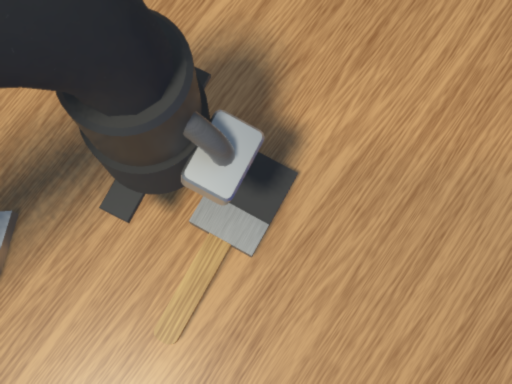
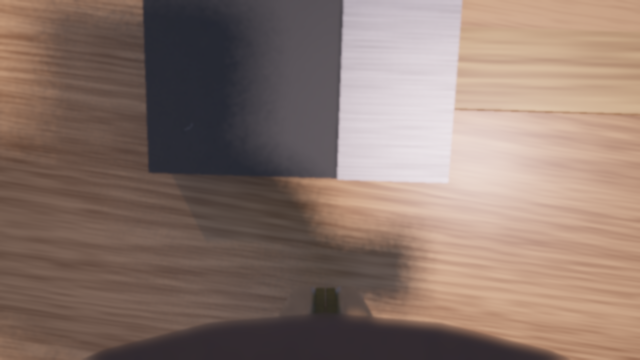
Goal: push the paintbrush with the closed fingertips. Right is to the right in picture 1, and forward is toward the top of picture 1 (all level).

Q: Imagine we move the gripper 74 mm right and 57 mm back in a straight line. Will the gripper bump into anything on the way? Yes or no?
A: Yes
